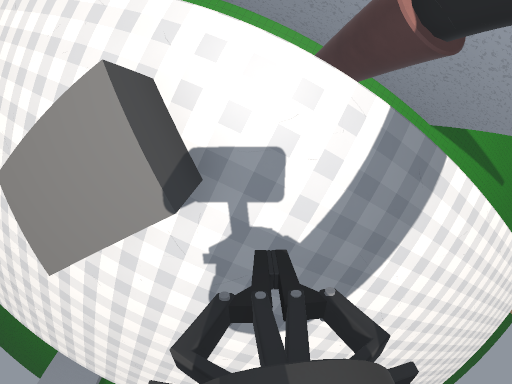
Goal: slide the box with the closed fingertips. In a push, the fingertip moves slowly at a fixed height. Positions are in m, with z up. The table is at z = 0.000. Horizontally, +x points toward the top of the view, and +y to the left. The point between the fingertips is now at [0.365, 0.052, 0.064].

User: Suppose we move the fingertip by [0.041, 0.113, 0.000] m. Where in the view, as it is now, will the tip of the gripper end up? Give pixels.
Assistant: [87, 191]

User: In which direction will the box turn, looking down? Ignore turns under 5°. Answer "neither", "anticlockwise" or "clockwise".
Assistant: anticlockwise
